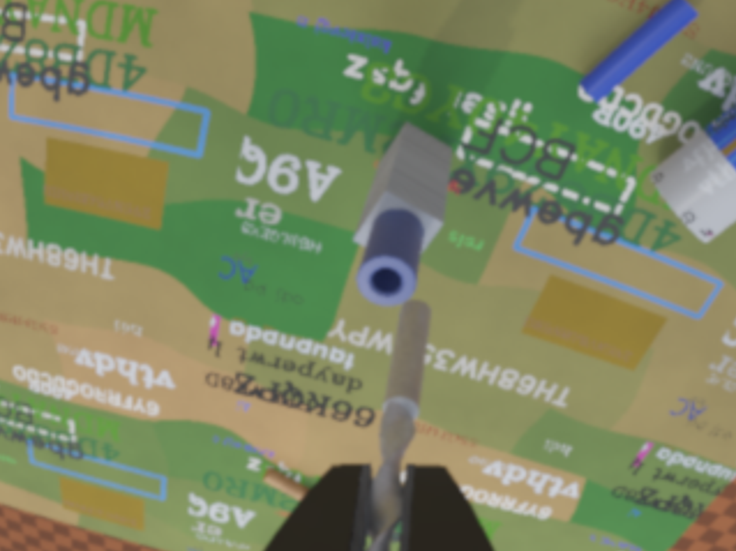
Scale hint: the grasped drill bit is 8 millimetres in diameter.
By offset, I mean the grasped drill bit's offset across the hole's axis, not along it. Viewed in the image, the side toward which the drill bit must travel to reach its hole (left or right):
Left

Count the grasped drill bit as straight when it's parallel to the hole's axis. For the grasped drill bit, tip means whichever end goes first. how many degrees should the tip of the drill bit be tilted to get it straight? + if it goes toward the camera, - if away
-3°

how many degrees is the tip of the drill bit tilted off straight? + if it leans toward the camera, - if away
+3°
